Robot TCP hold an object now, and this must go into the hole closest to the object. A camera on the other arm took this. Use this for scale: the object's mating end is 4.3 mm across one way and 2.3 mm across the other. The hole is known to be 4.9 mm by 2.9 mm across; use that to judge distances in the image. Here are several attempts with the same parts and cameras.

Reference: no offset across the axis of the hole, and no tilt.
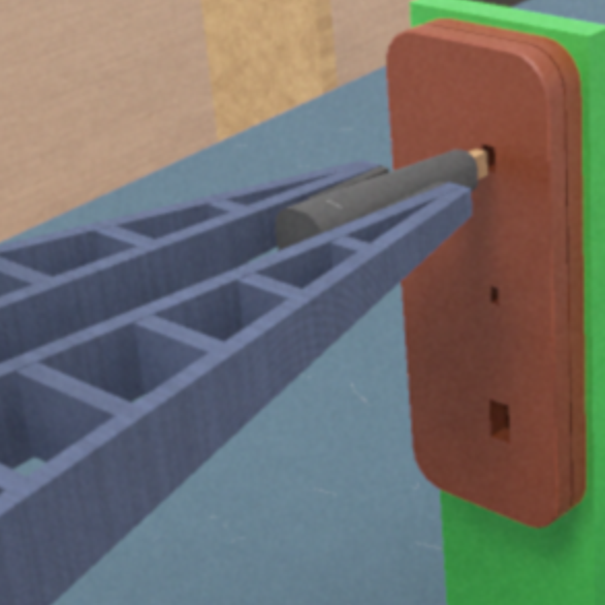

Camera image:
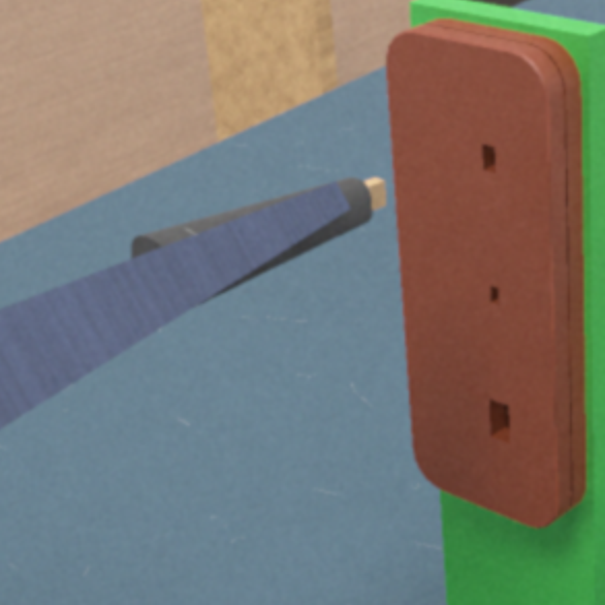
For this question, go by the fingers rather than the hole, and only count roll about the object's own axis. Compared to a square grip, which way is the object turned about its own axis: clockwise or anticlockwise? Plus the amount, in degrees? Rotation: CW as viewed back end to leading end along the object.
32° clockwise
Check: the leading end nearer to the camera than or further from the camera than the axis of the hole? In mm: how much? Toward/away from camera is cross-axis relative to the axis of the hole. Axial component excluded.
1.7 mm nearer
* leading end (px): (381, 191)

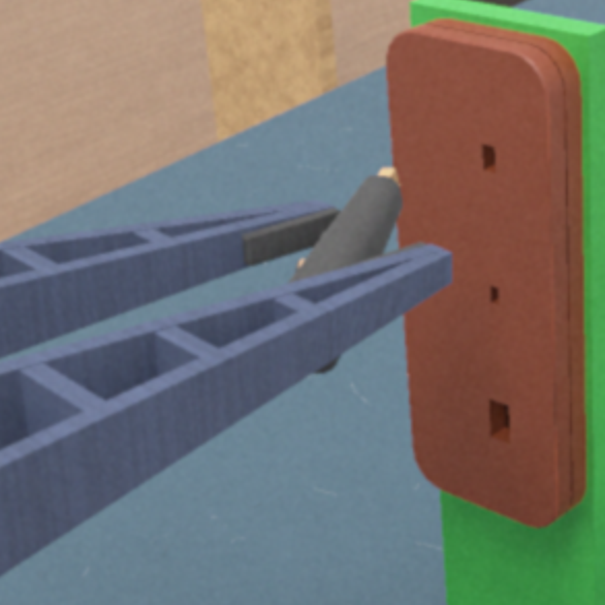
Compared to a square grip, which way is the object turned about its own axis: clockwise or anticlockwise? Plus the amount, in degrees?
1° clockwise
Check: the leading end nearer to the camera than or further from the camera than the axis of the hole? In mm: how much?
1.5 mm nearer
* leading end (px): (391, 179)

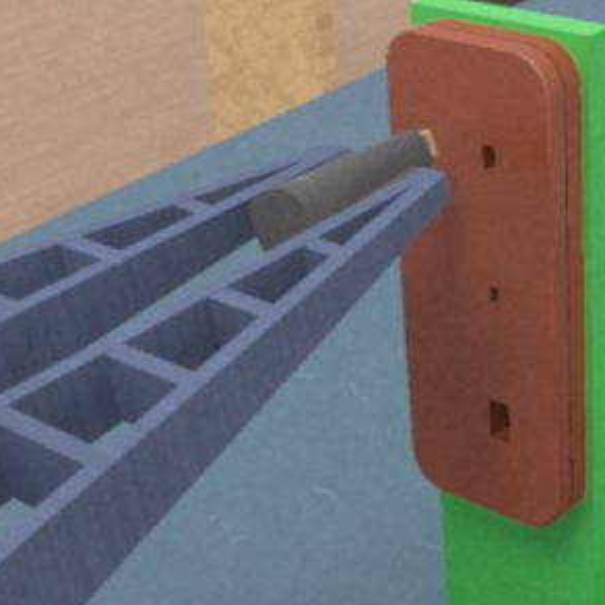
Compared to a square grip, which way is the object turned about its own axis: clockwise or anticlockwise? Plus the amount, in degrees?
17° anticlockwise
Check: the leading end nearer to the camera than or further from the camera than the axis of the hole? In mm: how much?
5.2 mm further
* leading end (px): (428, 142)
